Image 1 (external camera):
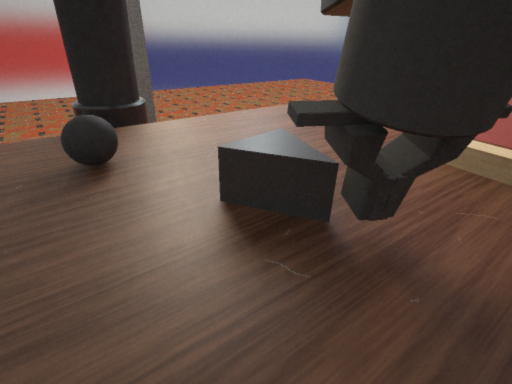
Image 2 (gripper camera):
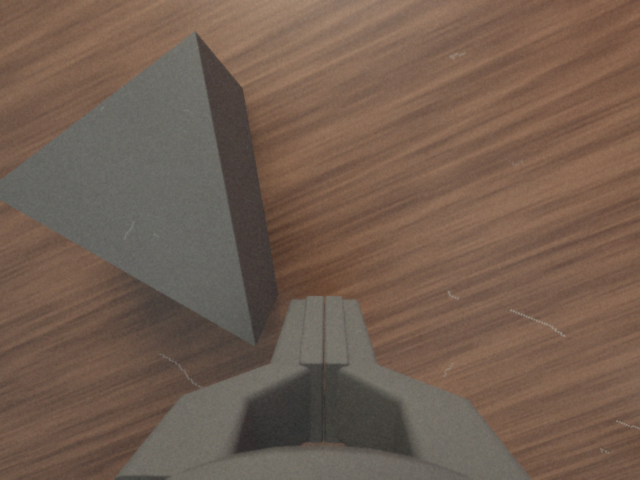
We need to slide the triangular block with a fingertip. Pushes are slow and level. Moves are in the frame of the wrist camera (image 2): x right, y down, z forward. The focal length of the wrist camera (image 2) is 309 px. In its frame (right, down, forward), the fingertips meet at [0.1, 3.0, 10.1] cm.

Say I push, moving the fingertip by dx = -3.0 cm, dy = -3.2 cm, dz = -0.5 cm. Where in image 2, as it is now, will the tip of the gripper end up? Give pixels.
[228, 232]

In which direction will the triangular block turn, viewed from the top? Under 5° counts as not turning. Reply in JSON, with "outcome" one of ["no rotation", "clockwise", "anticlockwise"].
{"outcome": "clockwise"}

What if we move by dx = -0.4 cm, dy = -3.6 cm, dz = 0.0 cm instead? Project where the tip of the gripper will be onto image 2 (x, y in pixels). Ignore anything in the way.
[311, 221]

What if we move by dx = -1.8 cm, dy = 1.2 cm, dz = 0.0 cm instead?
[268, 369]

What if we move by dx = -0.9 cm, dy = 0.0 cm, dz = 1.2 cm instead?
[298, 321]
